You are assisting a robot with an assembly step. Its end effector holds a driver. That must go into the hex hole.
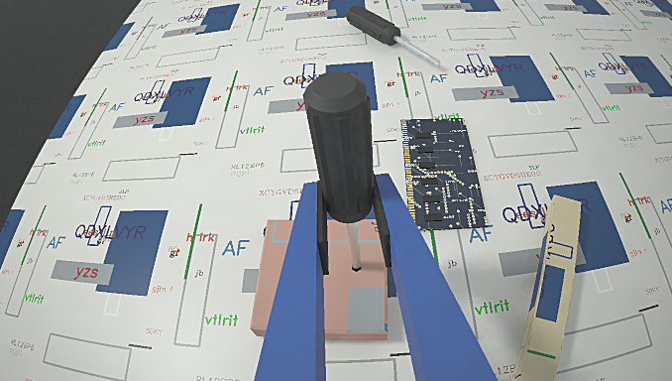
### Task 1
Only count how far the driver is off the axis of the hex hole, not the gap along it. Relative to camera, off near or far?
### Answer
Far
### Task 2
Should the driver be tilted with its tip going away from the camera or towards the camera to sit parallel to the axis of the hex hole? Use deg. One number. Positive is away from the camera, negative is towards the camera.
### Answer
0.0
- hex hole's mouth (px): (356, 267)
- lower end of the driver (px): (356, 264)
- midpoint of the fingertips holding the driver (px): (347, 192)
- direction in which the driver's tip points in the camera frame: [0.09, 0.68, 0.73]
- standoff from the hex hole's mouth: 1.0 mm
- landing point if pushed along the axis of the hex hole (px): (356, 265)
